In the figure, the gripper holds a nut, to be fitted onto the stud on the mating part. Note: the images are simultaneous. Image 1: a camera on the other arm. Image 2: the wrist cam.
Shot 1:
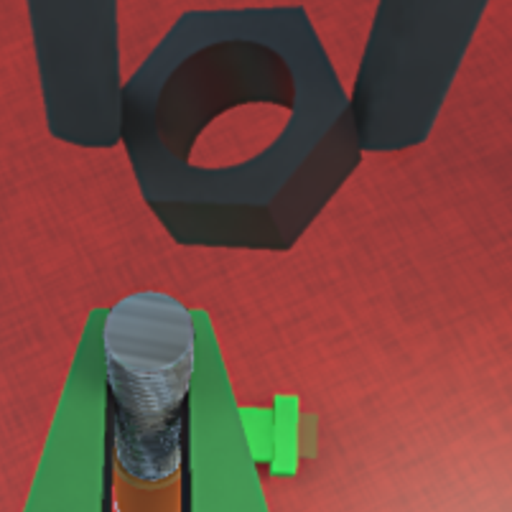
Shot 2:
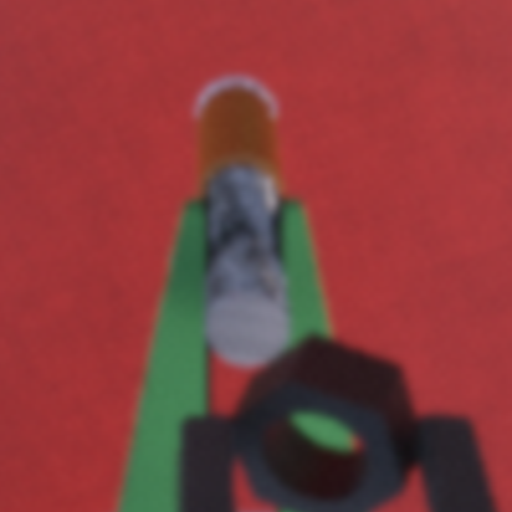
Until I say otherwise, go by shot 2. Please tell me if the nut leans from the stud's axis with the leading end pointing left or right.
Right

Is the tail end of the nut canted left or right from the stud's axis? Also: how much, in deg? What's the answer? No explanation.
19.8° left

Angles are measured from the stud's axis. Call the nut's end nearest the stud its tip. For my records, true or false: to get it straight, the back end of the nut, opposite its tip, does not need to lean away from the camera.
True

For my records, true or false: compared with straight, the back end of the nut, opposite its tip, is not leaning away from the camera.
False

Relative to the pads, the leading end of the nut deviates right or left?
Right

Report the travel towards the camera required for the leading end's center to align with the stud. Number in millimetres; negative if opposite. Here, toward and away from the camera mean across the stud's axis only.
-3.0
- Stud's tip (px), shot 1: (149, 329)
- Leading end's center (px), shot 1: (249, 159)
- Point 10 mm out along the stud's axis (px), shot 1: (148, 282)
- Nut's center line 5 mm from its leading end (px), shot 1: (234, 127)
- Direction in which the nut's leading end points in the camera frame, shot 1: [0.32, 0.28, 0.91]
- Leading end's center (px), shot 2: (338, 406)
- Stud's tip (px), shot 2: (248, 330)
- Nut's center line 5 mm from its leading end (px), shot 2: (324, 436)
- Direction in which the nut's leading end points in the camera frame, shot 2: [0.33, -0.57, 0.75]
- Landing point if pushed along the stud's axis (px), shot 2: (321, 299)
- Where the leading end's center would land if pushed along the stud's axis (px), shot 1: (226, 297)
